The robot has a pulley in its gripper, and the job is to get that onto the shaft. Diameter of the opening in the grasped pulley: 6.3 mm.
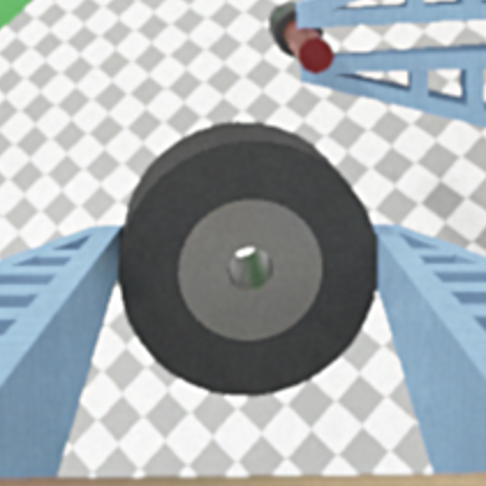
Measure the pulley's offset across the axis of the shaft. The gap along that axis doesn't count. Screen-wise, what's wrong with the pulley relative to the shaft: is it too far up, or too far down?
It's too far down on the screen.
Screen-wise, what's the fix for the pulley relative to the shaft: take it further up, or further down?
Take it further up on the screen.
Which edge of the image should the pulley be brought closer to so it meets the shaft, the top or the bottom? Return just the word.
top
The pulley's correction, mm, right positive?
12.1 mm
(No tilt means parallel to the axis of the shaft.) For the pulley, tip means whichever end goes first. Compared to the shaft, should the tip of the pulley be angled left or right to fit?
Right.
